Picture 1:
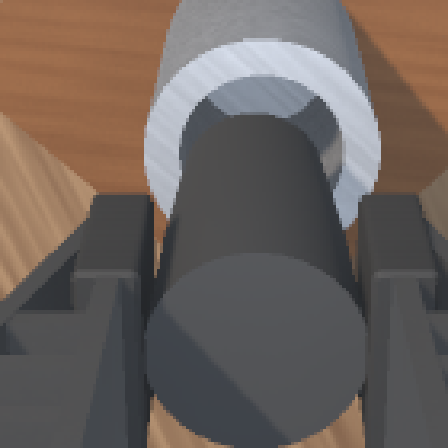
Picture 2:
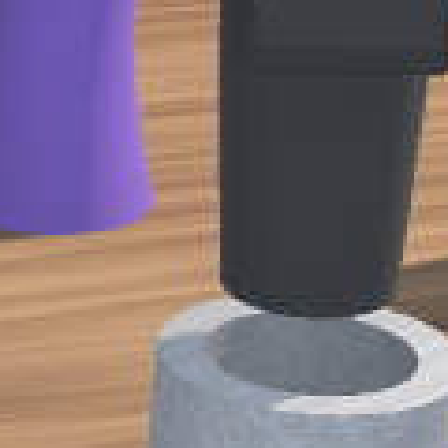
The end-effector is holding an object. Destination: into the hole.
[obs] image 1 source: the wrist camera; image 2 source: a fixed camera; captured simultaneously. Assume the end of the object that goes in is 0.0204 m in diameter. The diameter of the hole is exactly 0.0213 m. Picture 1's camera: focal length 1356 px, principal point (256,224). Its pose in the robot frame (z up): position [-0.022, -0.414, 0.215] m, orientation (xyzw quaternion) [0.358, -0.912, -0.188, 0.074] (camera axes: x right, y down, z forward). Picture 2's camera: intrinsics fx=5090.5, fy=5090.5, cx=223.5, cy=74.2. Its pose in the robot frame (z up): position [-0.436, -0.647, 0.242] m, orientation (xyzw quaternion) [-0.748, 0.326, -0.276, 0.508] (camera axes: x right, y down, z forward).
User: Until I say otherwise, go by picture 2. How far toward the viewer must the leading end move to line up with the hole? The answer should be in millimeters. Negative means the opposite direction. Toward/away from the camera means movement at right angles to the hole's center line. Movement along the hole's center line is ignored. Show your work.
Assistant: Picture 2: leading end at (309,284), hole at (311,352)
Picture 1: leading end at (253,178), hole at (262,154)
Let g be the gap along the axis, d the offset away from picture 2's camera, and s the offset to the right in picture 2
s ≈ -0.8 mm
In picture 2 it looks 6.7 mm out along the axis: 0.92 g + 0.38 d = 6.7
In picture 1 it looks -1.1 mm across the axis (right is positive): -0.99 d + 0.12 s = -1.1
Solving: g = 6.9 mm, d = 1.0 mm
Answer: 1.0
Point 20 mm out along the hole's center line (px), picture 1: (262,214)
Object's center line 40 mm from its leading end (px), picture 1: (256,337)
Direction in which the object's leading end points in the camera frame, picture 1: [-0.01, -0.42, 0.91]
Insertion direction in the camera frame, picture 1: [0.00, -0.40, 0.92]
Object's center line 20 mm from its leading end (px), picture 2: (322,93)
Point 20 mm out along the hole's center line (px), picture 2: (329,163)
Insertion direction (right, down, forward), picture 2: [-0.08, 0.94, 0.33]
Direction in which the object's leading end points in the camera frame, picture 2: [-0.06, 0.94, 0.34]
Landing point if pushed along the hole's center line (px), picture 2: (303,348)
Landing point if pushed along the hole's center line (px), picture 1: (253,159)
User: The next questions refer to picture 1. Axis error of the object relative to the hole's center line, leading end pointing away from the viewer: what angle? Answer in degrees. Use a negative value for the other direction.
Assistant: -1
